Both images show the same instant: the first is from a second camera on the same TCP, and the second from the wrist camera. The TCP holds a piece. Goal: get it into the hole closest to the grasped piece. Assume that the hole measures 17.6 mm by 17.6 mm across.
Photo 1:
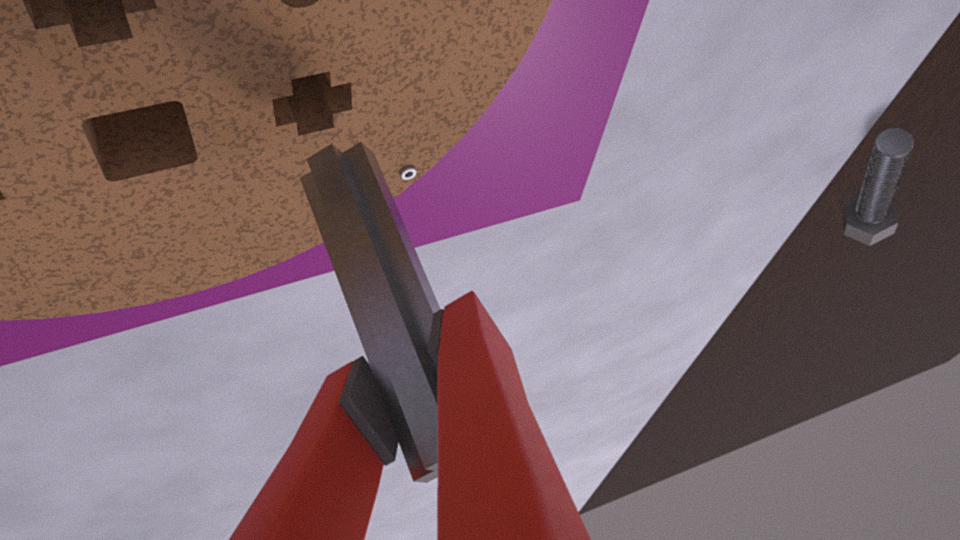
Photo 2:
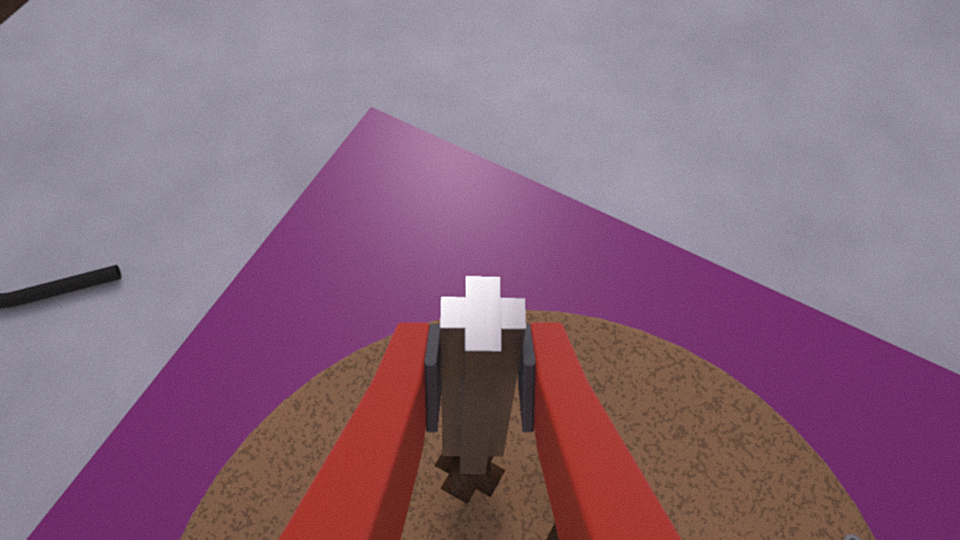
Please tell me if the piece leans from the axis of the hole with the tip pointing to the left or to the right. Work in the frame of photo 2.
Left
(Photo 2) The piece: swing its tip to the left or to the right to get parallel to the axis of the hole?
Right
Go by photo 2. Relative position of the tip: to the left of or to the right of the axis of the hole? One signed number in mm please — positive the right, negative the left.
1
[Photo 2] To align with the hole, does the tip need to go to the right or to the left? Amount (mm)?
1 mm left
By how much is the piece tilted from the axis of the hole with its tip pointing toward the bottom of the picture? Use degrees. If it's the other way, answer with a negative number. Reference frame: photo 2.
4
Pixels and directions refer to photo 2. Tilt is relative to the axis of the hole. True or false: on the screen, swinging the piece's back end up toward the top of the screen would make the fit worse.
True
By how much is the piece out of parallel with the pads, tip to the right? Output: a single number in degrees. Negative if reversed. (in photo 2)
-2
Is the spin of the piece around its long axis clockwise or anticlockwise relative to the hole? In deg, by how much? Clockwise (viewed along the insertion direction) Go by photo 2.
29° anticlockwise
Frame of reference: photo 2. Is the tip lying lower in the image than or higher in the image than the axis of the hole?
Higher
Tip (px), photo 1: (337, 165)
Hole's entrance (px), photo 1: (313, 104)
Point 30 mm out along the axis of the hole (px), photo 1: (356, 207)
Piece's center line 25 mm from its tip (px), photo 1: (376, 263)
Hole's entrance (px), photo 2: (469, 467)
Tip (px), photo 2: (472, 444)
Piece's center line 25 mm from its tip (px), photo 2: (475, 405)
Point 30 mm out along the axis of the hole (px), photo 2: (468, 435)
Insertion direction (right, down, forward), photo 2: [0.00, 0.47, 0.88]
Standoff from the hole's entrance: 17 mm
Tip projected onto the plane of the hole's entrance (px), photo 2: (473, 461)
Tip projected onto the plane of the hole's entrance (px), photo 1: (314, 111)
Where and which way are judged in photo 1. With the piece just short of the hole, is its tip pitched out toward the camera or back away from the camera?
Out toward the camera
